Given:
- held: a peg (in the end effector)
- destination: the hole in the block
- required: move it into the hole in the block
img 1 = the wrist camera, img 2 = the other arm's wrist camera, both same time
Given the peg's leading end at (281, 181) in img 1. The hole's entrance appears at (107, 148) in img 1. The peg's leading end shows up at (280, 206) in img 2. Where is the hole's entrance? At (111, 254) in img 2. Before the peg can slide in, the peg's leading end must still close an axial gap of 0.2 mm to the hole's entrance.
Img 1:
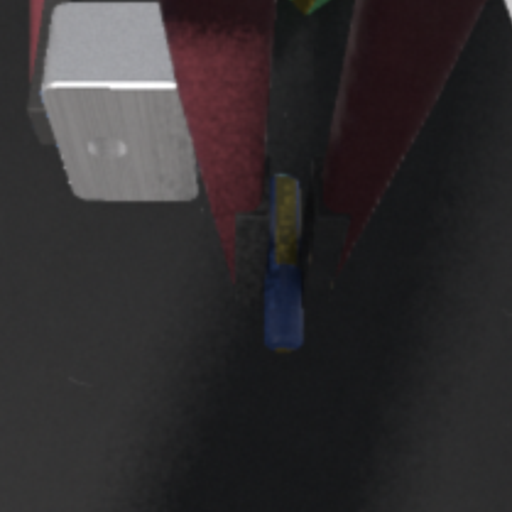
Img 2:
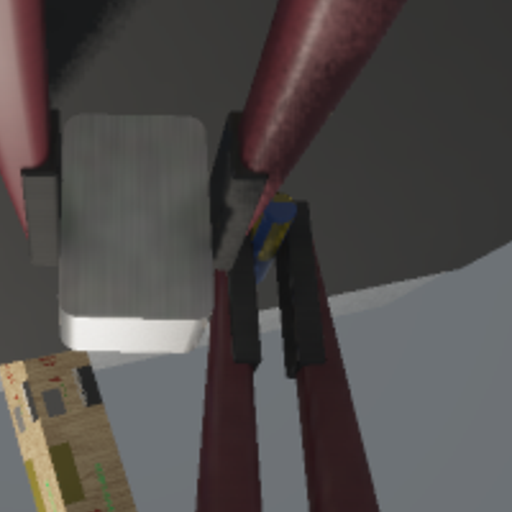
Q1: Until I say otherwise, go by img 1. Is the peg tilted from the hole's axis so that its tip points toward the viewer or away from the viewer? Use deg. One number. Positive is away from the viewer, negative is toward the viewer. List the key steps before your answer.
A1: Tip at (281, 181)
30 mm back along its center line: (283, 325)
If it were straight, that would be at (283, 325)
The difference has a component of 0.0 px toward the viewer
At about 2.11 px/mm, that's 0.0 / 2.11 = 0.0 mm
Its rear end leans asin(0.0 / 30) = 0° that way
Final answer: 0

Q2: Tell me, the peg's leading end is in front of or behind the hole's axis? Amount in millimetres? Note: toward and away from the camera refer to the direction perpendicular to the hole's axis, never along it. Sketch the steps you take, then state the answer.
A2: Img 1: tip at (281, 181), hole at (107, 148)
Img 2: tip at (280, 206), hole at (111, 254)
Let g be the gap along the axis, d the offset away from img 1's camera, and s the offset to the right in img 1
s ≈ 33.6 mm
In img 1 it looks 2.8 mm out along the axis: 0.84 g + 0.53 d - 0.07 s = 2.8
In img 2 it looks -12.4 mm out along the axis: 0.4 g - 0.91 d - 0.13 s = -12.4
Solving: g = 0.4 mm, d = 9.0 mm
Final answer: 9.0 mm behind

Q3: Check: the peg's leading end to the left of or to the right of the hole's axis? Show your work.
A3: Tip at (281, 181), hole at (107, 148)
Gap along the axis ≈ 0.2 mm
Pushed straight in, it lands at (281, 180)
Its miss has a component of 175.8 px to the right
Scale that way ≈ 5.23 px/mm
Offset = 175.8 / 5.23 = 33.6 mm
Final answer: right
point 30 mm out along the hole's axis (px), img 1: (92, 296)
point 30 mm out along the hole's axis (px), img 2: (106, 308)
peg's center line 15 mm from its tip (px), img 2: (265, 237)
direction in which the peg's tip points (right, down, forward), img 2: [-0.01, -0.45, -0.89]
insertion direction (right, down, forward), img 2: [-0.01, -0.45, -0.89]
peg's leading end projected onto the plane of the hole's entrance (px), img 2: (280, 205)

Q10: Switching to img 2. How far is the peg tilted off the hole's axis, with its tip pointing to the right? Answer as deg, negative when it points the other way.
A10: 0
